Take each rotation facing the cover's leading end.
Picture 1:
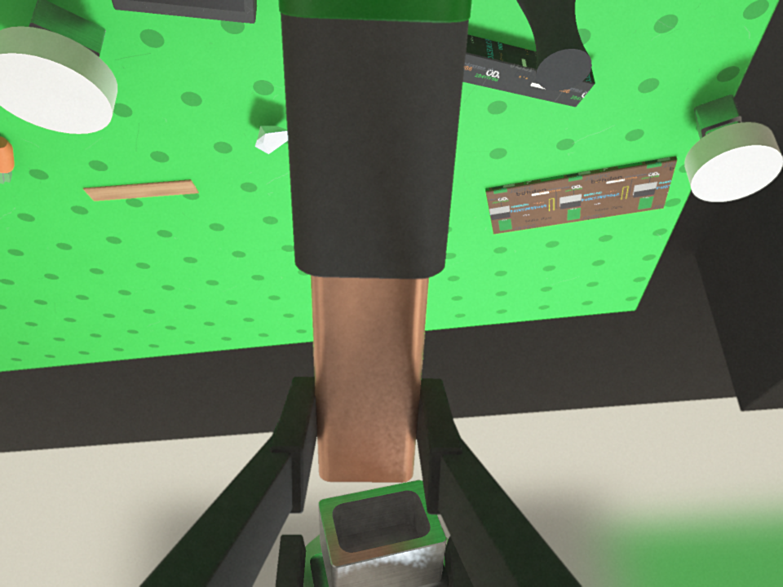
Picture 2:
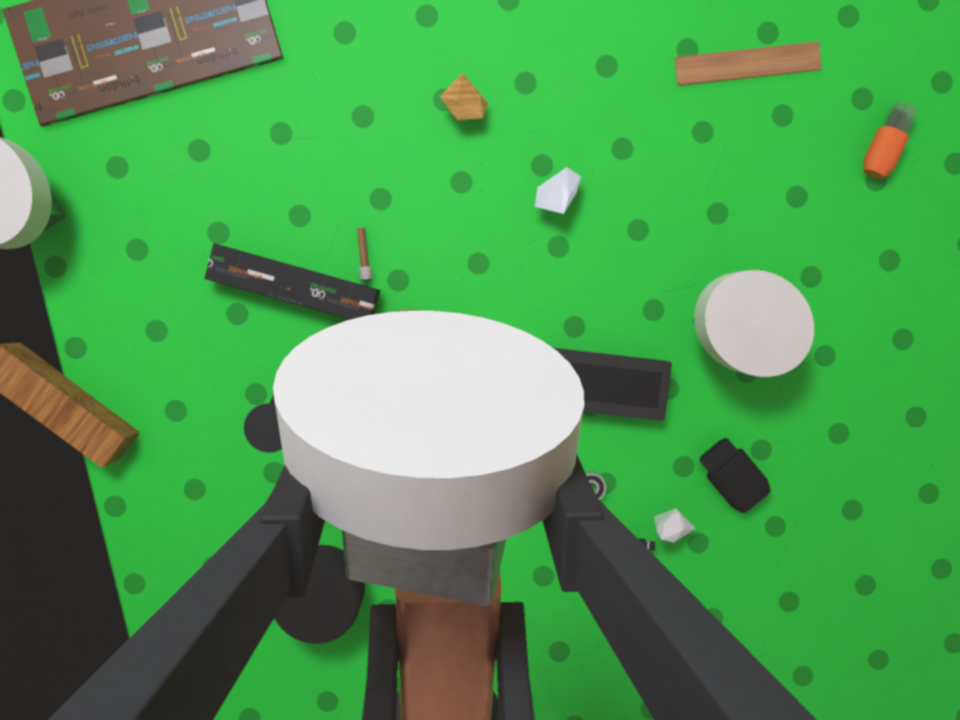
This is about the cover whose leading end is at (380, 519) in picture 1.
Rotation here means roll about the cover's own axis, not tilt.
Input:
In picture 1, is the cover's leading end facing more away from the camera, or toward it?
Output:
toward
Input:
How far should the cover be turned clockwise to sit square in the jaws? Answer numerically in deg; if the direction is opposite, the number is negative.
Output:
14
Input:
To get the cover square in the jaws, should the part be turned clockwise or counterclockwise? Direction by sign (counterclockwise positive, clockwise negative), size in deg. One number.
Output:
-14
